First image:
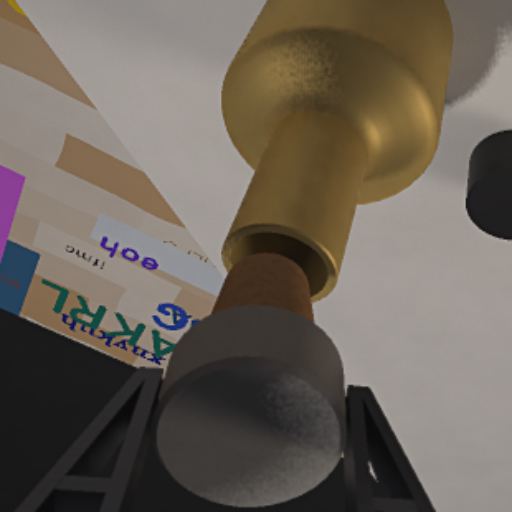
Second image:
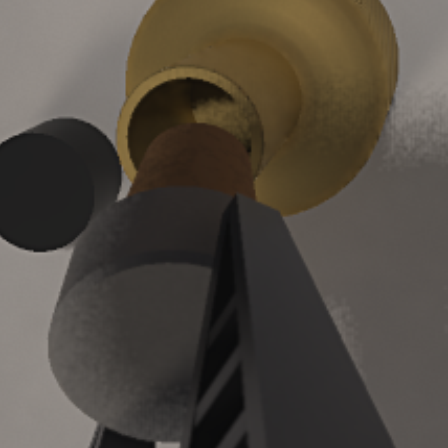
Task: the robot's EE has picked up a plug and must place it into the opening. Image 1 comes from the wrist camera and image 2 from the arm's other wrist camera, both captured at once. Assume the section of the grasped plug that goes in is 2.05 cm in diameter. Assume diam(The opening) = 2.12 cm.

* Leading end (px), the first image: (266, 289)
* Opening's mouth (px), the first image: (278, 267)
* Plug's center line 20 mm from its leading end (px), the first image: (259, 355)
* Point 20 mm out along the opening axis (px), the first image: (252, 346)
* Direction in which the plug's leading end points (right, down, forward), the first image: [-0.06, -0.38, 0.92]
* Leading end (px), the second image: (197, 169)
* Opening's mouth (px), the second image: (188, 140)
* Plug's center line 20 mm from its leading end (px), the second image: (186, 251)
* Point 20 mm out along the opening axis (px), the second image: (149, 171)
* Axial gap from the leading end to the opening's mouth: 9.9 mm
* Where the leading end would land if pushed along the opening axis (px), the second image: (213, 154)
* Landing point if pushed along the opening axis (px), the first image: (279, 252)
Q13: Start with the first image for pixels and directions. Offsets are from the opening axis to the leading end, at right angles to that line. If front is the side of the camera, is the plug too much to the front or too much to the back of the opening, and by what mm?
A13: Too much to the front, 4.6 mm.
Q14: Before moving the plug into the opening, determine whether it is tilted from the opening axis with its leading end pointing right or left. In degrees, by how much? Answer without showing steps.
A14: 7.2 degrees left
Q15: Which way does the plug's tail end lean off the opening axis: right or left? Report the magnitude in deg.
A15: 7.2 degrees right
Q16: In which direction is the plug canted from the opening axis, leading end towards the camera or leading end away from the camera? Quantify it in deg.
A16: 20.1 degrees away
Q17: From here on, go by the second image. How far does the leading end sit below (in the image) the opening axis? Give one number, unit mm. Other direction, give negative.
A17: 2.2
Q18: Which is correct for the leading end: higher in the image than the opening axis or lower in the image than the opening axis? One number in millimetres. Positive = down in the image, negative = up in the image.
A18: 2.2
